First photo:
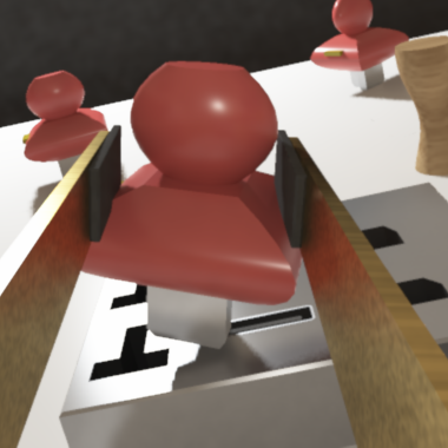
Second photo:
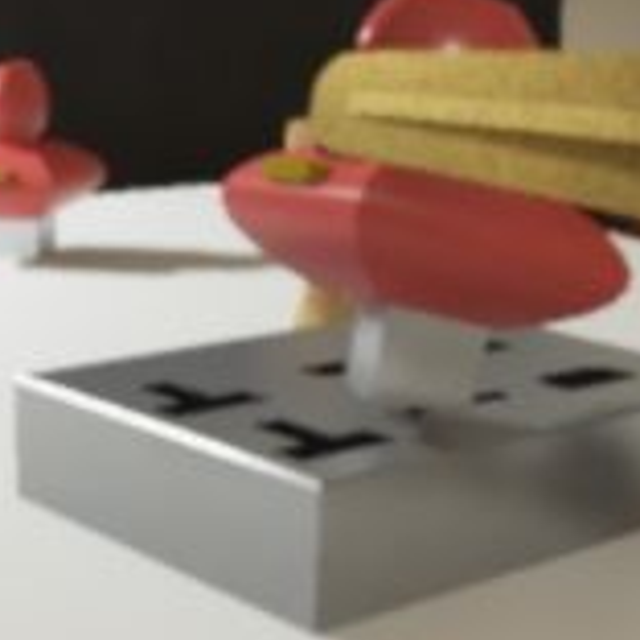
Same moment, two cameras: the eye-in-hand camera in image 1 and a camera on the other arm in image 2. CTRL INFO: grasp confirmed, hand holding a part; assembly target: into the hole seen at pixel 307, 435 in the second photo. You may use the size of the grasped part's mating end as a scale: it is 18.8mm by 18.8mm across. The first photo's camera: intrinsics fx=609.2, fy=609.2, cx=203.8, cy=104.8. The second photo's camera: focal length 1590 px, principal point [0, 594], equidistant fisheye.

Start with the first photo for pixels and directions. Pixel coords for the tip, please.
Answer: [195, 323]
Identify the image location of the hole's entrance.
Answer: [133, 348]
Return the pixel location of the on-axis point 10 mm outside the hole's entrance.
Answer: [122, 313]
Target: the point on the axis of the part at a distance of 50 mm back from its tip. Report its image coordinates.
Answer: [202, 128]
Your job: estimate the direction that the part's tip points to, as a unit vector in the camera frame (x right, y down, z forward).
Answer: [-0.03, 0.97, 0.23]
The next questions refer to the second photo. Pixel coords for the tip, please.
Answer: [387, 398]
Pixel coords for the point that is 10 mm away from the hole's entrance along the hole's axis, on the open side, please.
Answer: [308, 370]
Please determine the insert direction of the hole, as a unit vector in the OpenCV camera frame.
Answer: [0.03, 0.93, 0.36]
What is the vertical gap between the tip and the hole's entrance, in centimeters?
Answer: 0.32 cm
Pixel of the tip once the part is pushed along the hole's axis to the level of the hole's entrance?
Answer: [386, 419]
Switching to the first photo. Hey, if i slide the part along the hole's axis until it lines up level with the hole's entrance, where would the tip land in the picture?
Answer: [198, 335]
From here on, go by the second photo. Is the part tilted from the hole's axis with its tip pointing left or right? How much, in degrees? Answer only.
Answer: Left, 10.6°
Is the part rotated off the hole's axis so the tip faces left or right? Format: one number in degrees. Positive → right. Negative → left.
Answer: -10.6
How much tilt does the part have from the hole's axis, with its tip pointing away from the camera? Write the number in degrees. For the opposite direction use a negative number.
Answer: -10.9
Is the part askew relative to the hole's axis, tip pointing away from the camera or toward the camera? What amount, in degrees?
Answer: Toward, 10.9°
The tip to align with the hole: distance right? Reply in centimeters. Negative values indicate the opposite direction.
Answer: -1.22
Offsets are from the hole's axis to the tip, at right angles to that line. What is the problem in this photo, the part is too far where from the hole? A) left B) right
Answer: B
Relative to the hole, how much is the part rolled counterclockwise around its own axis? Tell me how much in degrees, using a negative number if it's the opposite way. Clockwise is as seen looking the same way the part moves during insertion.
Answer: -14.0
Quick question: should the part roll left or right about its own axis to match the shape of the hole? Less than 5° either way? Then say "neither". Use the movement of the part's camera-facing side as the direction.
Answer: Right
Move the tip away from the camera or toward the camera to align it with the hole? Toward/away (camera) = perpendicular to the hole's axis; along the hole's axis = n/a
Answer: Toward
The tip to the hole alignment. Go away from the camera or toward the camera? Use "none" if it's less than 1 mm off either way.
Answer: Toward
